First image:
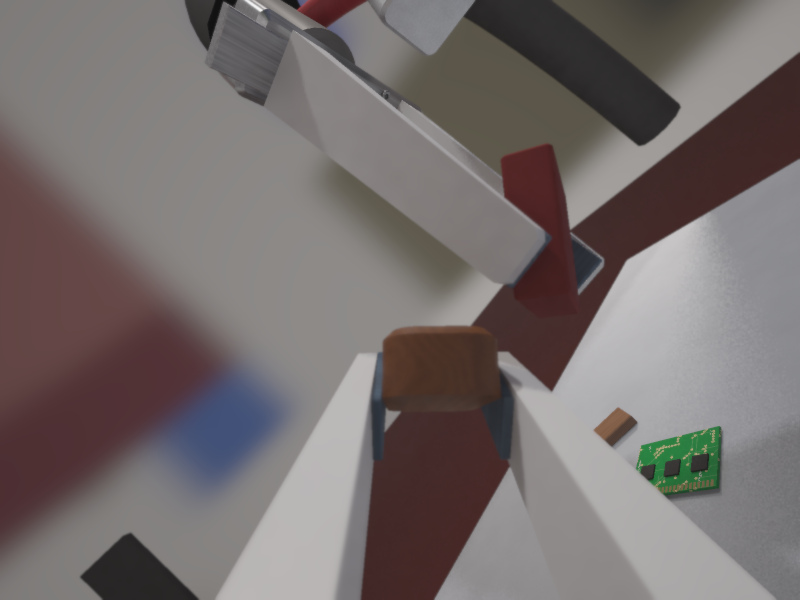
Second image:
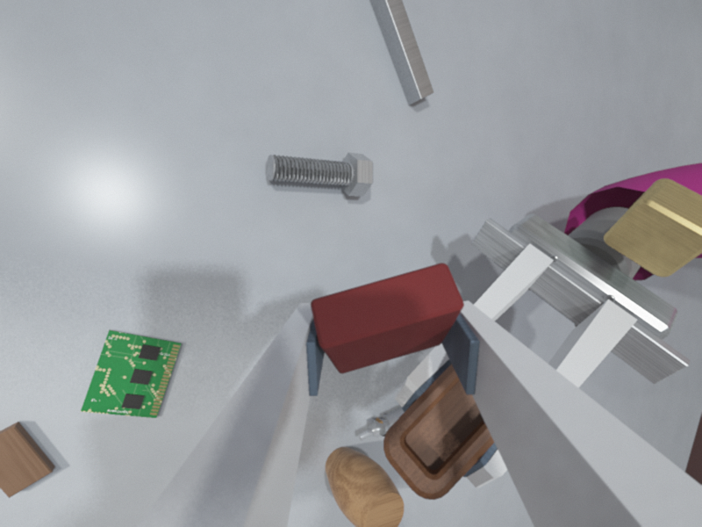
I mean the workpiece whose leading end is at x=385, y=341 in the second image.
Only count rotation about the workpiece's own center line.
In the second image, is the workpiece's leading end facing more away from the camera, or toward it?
Away
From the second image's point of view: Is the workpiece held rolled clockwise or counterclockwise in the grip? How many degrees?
15° counterclockwise
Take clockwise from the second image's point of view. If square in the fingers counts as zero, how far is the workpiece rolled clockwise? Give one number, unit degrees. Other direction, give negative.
-15
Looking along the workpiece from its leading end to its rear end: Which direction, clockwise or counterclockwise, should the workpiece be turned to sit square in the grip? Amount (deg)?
15° counterclockwise
